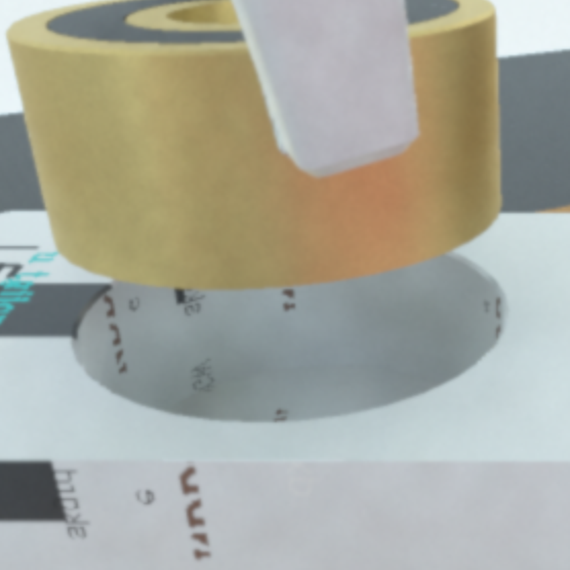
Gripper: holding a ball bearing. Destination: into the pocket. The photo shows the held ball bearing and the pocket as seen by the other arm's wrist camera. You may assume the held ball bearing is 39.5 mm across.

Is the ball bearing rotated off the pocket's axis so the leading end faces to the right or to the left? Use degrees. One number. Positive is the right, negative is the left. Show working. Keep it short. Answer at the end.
Leading end at (283, 211)
10 mm back along its center line: (269, 98)
If it were straight, that would be at (271, 100)
The difference has a component of 1.9 px to the left
At about 11.83 px/mm, that's 1.9 / 11.83 = 0.2 mm
Its rear end leans asin(0.2 / 10) = 1° that way, so its leading end points to the right
So: 1

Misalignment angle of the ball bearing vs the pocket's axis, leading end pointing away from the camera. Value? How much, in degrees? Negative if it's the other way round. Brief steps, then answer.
Leading end at (283, 211)
10 mm back along its center line: (269, 98)
If it were straight, that would be at (271, 100)
The difference has a component of 2.5 px further from the camera
At about 3.22 px/mm, that's 2.5 / 3.22 = 0.8 mm
Its rear end leans asin(0.8 / 10) = 5° that way, so its leading end points nearer to the camera
So: -5
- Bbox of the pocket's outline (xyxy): [76, 230, 502, 418]
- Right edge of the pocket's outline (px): (500, 293)
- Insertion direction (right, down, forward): [-0.01, 0.83, 0.55]
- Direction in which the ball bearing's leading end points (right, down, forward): [0.02, 0.87, 0.49]
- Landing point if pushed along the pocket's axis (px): (294, 309)
